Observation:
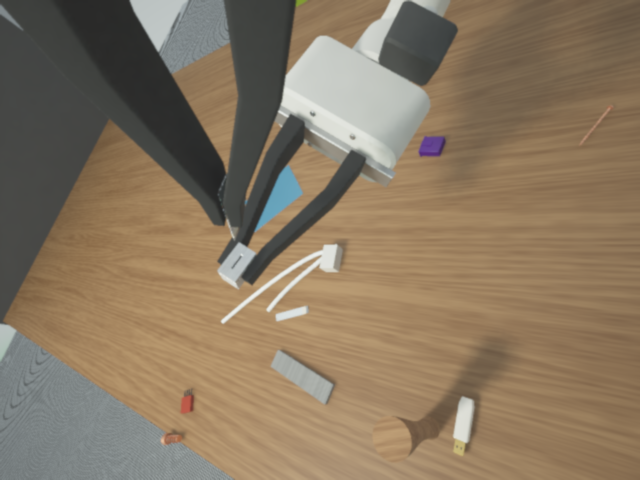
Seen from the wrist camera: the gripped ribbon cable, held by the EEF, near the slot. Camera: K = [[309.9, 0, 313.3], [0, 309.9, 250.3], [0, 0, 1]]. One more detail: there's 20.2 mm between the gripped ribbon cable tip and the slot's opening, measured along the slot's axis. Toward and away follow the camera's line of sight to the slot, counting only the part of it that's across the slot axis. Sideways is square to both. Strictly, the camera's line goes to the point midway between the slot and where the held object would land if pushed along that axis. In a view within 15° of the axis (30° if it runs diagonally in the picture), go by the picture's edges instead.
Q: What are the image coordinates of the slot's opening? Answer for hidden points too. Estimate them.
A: (236, 261)

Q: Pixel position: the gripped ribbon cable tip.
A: (237, 232)

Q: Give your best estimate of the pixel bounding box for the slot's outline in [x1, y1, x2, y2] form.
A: [231, 254, 242, 268]

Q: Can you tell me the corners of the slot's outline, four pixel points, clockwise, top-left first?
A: (241, 254), (242, 255), (232, 268), (231, 267)

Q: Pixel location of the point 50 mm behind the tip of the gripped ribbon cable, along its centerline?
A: (224, 190)

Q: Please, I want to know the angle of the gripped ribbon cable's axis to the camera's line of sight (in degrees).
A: 23 degrees

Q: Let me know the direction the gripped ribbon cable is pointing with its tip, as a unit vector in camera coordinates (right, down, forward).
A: [-0.12, 0.32, 0.94]

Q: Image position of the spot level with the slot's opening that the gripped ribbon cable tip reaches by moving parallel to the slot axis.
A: (240, 244)

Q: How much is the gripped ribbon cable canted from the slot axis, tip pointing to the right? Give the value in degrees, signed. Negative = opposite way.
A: 0

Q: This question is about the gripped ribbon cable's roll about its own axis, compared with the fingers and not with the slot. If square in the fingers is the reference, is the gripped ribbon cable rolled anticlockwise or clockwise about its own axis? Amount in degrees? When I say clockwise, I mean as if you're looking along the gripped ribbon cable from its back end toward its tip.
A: clockwise, 13 degrees

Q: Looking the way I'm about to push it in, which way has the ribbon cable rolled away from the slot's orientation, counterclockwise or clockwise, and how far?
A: Counterclockwise, 16°.

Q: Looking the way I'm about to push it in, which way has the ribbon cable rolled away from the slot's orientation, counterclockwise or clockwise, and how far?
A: Counterclockwise, 16°.

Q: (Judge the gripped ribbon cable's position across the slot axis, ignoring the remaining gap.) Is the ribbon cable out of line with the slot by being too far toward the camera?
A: No

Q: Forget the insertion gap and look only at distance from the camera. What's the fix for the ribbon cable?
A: Move it toward the camera.
